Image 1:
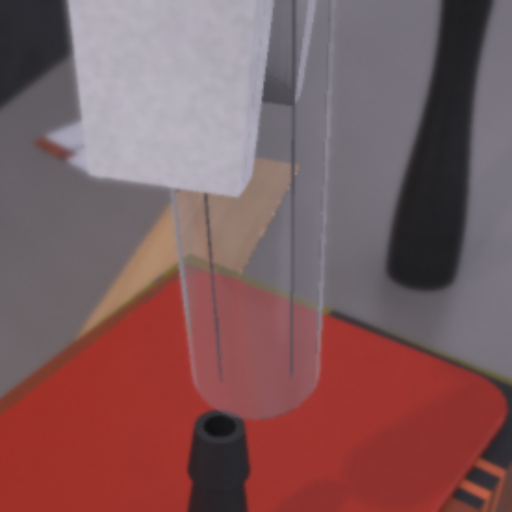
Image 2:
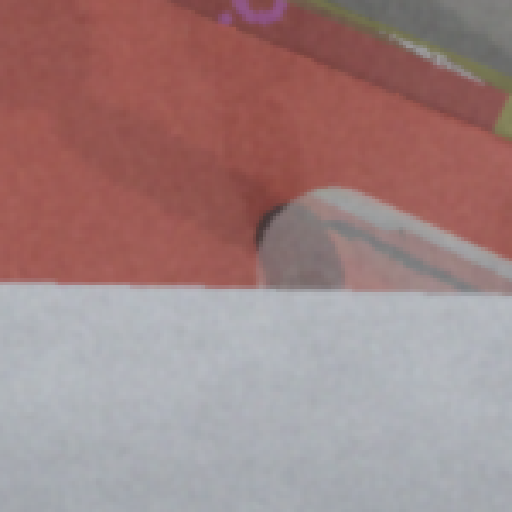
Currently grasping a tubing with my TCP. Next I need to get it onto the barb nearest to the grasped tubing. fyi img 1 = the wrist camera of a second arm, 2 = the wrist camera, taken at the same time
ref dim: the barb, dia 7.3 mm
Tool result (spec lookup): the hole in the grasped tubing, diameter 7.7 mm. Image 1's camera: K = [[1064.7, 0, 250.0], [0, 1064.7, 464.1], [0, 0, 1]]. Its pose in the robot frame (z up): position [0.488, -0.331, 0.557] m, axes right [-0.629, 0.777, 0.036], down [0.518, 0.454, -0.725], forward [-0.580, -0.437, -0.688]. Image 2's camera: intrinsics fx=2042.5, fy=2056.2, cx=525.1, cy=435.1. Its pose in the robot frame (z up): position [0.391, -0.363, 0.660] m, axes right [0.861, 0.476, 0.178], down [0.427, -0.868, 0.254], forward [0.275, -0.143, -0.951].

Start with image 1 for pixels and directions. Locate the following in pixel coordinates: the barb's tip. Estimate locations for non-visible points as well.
[219, 426]
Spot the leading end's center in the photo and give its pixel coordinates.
[255, 369]
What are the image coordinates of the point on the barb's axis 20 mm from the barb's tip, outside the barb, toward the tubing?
[223, 273]
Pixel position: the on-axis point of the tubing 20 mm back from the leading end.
[250, 228]
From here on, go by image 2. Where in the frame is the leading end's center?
[330, 265]
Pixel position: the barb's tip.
[311, 289]
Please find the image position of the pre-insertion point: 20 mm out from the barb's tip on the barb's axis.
[331, 336]
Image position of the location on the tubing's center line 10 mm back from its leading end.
[370, 288]
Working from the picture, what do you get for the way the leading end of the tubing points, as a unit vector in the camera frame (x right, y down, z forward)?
[-0.41, -0.26, 0.88]
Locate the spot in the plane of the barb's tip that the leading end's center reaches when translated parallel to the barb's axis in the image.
[321, 246]
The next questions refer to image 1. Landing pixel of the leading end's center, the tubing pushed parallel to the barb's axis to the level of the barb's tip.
[252, 437]
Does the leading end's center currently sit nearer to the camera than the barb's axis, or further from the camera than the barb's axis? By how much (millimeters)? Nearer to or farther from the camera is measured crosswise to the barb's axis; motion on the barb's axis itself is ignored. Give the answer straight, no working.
nearer, 1.6 mm
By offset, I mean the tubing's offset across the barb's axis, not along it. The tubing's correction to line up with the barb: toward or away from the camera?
Away
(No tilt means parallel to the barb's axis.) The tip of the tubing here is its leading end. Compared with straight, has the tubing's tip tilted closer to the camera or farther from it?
Farther from the camera.
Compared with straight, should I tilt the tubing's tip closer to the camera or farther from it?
Closer to the camera.
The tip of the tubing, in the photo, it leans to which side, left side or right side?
right
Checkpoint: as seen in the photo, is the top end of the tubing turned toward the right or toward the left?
left
